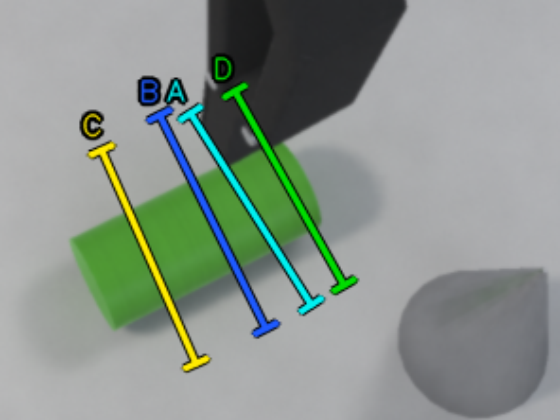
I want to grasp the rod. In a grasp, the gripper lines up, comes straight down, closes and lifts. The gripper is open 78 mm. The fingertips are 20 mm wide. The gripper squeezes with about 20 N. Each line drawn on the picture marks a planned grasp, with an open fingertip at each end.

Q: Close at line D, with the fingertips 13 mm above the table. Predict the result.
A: It's held firmly, and lifts cleanly.
